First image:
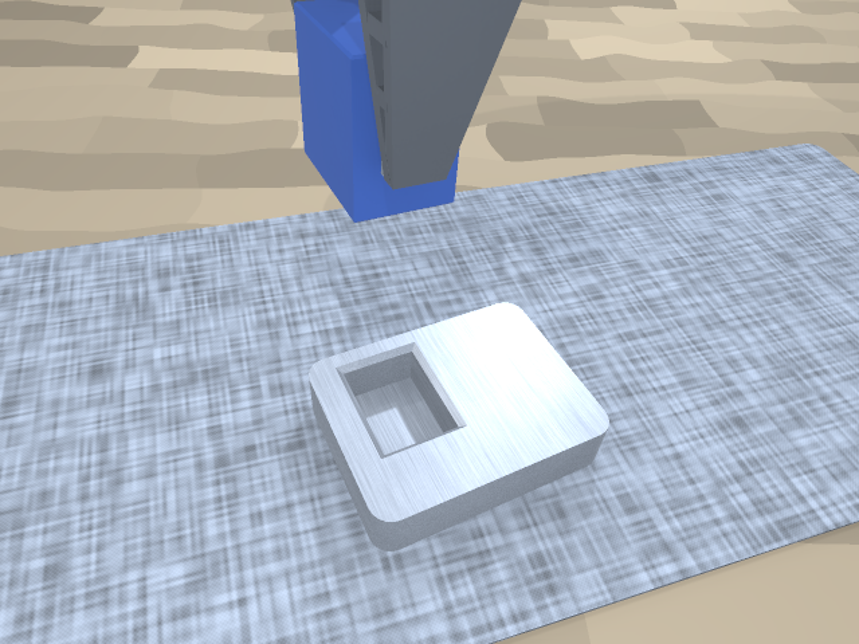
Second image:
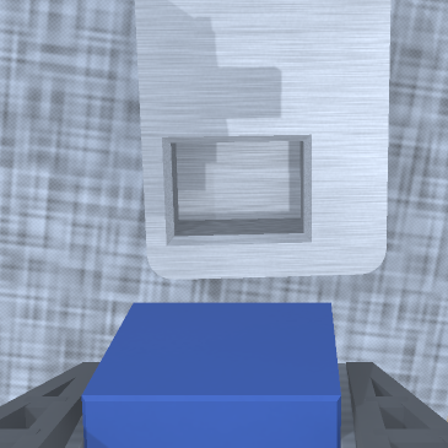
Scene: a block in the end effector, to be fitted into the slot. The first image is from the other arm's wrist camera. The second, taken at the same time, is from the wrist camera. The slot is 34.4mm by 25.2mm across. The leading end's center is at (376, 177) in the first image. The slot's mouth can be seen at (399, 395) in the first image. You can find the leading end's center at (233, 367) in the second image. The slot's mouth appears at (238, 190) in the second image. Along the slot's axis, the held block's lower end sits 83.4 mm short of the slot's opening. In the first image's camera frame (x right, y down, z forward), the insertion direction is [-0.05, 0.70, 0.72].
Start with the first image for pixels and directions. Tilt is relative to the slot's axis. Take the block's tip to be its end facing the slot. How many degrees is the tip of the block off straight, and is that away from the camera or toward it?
4°, toward the camera
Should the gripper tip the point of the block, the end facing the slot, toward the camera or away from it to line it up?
Away from it
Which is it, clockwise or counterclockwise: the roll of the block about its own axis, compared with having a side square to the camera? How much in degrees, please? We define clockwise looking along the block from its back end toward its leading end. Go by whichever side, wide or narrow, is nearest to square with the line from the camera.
Counterclockwise, 23 deg
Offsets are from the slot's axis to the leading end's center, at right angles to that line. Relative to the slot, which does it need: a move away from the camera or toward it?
away
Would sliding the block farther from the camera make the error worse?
No
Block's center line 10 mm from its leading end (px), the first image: (376, 135)
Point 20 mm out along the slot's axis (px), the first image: (400, 354)
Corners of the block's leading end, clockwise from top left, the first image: (307, 154), (392, 140), (450, 203), (355, 222)
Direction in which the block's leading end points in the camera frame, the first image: [-0.06, 0.75, 0.66]
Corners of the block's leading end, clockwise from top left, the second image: (137, 304), (327, 304), (327, 428), (141, 428)
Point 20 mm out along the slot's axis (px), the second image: (237, 212)
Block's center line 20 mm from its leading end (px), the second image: (222, 429)
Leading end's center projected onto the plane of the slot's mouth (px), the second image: (239, 218)
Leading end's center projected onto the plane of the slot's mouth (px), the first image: (377, 403)
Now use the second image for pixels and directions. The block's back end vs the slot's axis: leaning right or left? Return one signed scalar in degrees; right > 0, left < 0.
-4
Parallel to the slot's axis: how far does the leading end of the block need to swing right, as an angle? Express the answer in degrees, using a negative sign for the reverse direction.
-4
